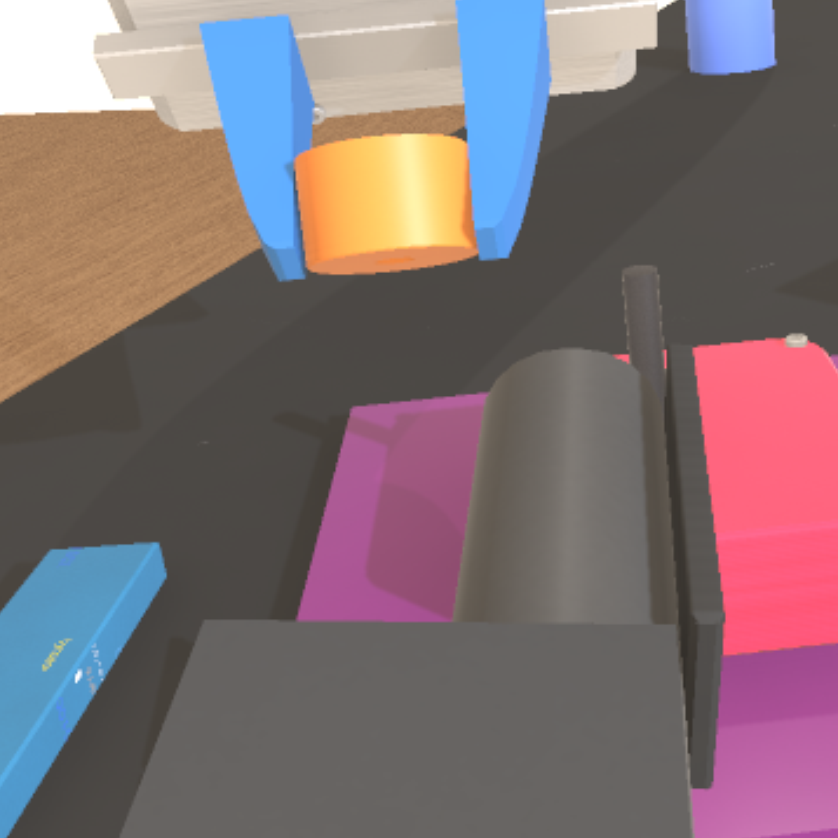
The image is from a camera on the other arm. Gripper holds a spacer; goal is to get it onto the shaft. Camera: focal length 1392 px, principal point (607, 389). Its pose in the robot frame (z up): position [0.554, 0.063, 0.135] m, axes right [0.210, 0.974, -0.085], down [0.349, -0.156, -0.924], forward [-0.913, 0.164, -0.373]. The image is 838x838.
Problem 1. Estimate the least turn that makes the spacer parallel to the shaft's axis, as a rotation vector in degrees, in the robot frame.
[2, 23, 0]
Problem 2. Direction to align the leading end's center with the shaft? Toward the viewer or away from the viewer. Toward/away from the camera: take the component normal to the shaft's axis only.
away
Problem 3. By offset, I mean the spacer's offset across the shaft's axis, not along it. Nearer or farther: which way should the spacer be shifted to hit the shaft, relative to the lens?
Farther
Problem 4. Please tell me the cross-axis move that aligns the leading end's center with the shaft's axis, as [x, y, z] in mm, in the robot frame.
[-2.7, 43.6, 0.0]
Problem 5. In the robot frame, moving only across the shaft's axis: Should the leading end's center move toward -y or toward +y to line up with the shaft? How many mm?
+y, 43.6 mm
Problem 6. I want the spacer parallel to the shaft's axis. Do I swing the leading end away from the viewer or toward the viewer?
away
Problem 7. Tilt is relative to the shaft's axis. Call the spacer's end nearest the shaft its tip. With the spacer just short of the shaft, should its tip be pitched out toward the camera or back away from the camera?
Back away from the camera
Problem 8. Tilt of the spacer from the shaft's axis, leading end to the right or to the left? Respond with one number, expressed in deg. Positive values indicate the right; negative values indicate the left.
0
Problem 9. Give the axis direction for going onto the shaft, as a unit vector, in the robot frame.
[0.00, 0.00, -1.00]
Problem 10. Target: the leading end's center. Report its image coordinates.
(394, 260)
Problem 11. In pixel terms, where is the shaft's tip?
(639, 270)
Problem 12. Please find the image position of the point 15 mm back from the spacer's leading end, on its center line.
(384, 175)
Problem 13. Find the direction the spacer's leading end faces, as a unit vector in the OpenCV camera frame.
[0.12, 0.99, -0.02]
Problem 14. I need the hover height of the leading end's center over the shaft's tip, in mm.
8.9 mm
